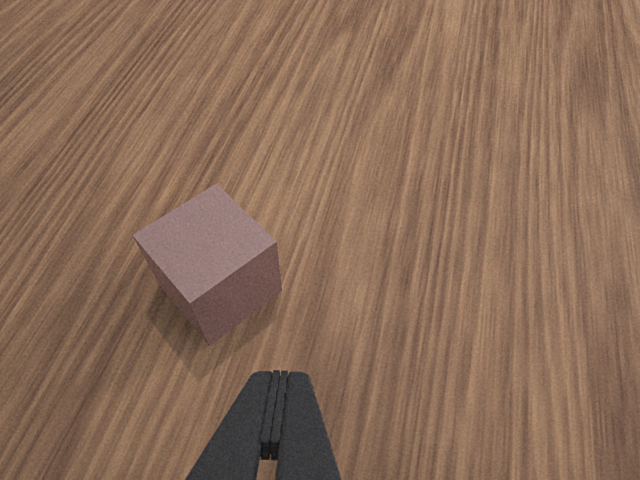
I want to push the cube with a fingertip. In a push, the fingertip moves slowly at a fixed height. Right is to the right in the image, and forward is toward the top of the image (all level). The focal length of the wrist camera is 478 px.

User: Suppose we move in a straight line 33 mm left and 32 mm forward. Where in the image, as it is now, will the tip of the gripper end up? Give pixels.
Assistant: [179, 277]

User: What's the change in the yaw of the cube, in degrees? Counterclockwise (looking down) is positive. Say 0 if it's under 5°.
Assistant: -38

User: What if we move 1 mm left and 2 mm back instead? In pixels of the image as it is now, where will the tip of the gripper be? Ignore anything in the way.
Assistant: [276, 385]

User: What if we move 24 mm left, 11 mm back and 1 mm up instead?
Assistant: [185, 418]
